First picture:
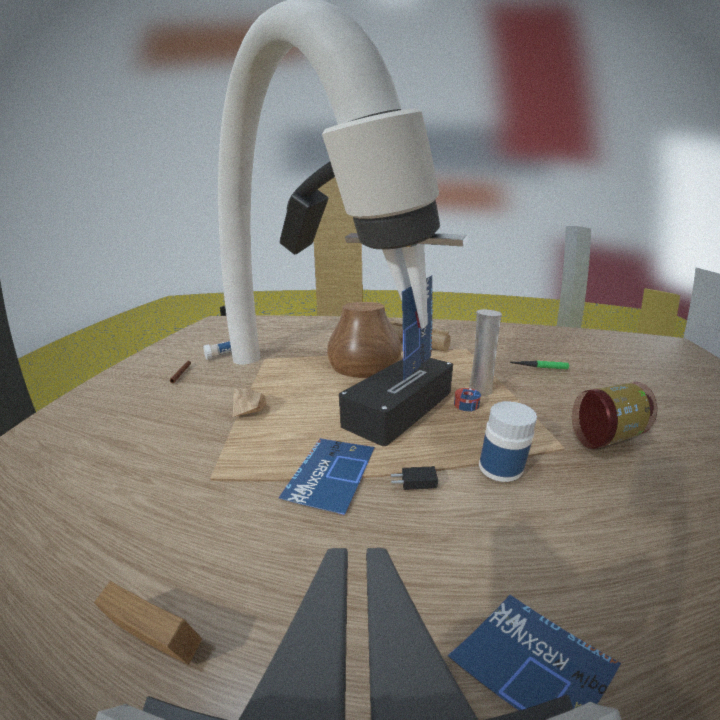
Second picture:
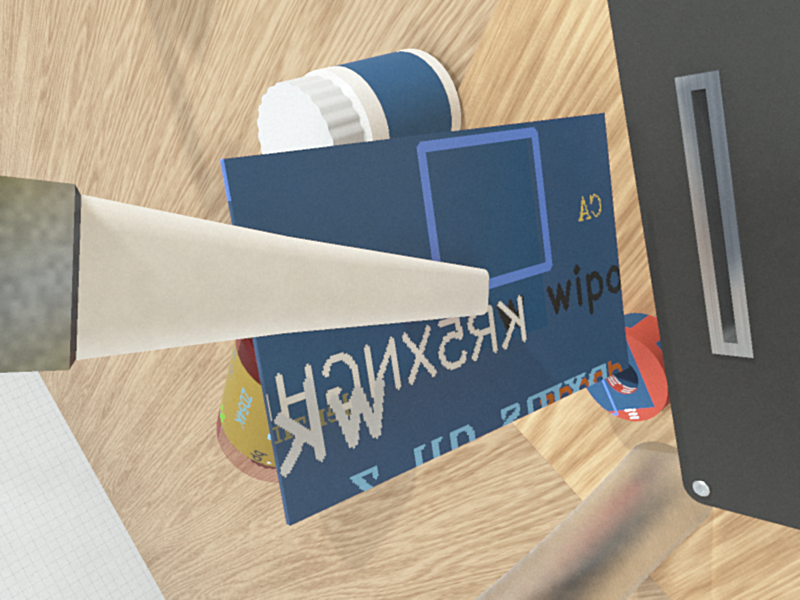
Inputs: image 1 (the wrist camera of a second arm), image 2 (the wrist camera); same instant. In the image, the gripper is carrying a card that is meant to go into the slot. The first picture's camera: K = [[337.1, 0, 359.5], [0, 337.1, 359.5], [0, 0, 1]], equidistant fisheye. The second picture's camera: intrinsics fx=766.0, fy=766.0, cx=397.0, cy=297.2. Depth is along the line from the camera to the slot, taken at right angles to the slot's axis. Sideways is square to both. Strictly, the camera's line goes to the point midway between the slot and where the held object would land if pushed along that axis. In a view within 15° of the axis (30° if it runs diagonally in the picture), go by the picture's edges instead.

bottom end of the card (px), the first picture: (418, 367)
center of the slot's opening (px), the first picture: (408, 381)
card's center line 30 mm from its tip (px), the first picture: (418, 339)
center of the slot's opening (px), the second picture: (715, 222)
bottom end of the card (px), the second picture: (616, 243)
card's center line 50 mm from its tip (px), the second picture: (441, 295)
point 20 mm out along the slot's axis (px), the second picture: (668, 252)
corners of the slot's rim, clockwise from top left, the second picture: (690, 90), (705, 88), (737, 343), (723, 342)
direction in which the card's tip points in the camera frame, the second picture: [0.77, -0.22, 0.60]
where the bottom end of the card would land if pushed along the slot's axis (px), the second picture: (661, 216)
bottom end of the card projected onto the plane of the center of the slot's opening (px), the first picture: (417, 384)

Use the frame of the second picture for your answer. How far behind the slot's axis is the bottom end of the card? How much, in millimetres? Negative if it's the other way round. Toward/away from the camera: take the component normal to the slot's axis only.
10

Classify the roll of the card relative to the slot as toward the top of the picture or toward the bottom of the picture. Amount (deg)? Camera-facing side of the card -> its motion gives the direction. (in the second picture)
up, 1 degree

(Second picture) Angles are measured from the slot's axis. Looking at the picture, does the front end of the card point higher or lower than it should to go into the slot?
lower

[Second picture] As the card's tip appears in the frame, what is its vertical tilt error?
Tip tilted down

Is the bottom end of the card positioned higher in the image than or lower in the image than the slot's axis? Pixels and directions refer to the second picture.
higher

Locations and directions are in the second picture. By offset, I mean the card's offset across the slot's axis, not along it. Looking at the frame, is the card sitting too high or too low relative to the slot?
Too high
